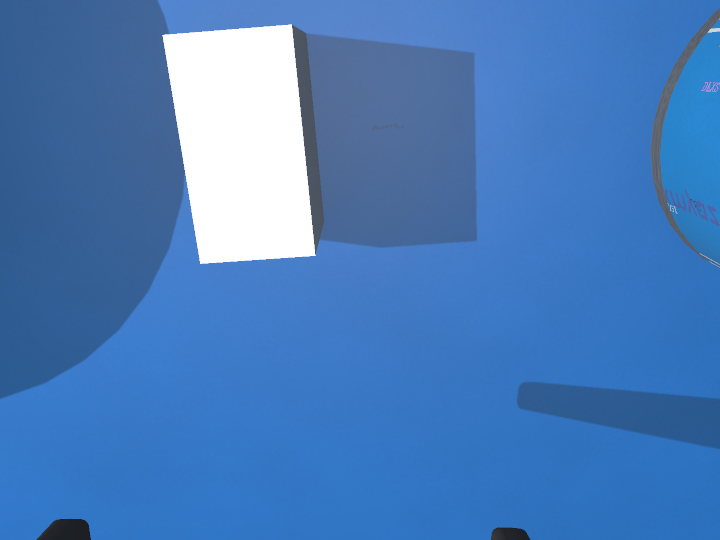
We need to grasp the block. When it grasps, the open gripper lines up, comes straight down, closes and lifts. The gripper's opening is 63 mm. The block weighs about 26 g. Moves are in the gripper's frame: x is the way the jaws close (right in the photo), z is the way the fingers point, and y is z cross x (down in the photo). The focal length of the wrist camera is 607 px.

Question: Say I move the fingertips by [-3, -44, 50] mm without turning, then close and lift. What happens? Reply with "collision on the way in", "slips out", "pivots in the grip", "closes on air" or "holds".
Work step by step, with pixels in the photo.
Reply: Open fingertips: [151, 194] and [446, 200]
Their height above the table: 16 mm
Way in: clear.
The fingers overlap it by 12 mm from their tips.
Width at the pads: 24 mm
Once gripped, the pads press on it about 10° from head-on.
Weight: about 26 g
Center of mass: [255, 142], 11 mm horizontally from the middle of where it's gripped
The pads can hold that.
Answer: holds
